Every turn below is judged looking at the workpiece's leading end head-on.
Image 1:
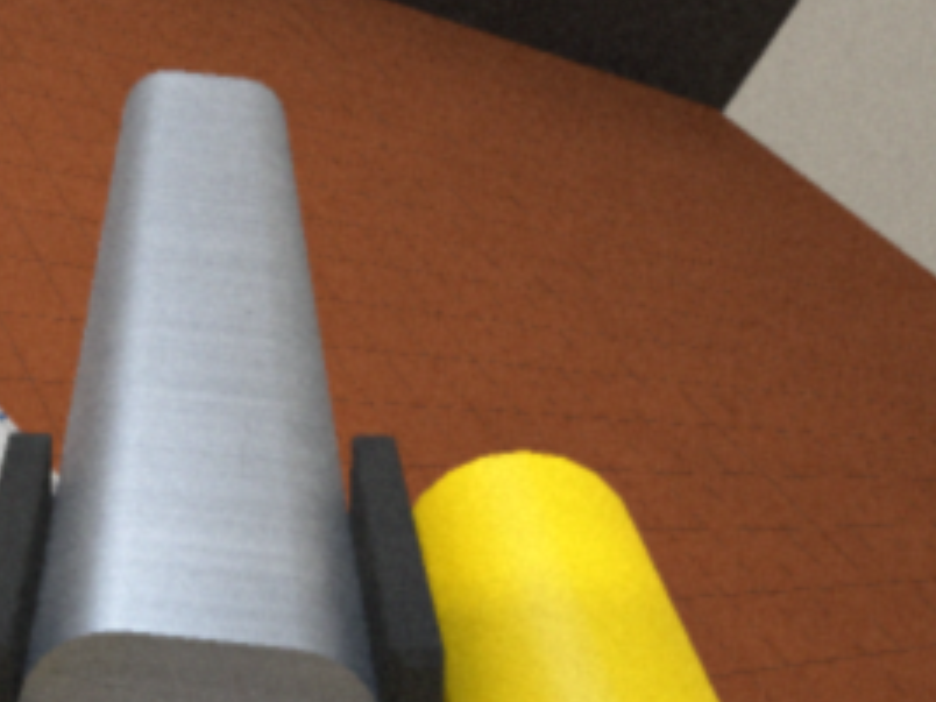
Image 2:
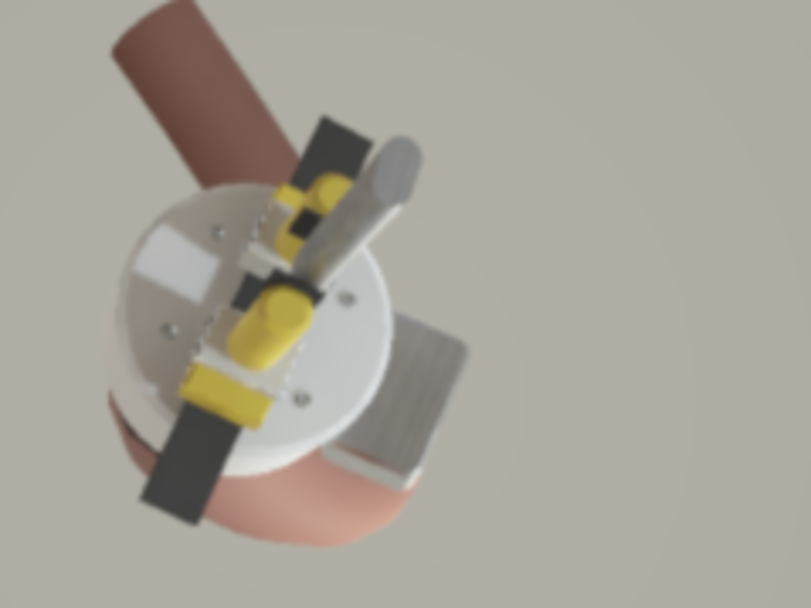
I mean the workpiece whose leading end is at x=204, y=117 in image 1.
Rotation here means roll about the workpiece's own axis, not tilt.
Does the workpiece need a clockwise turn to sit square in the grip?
yes
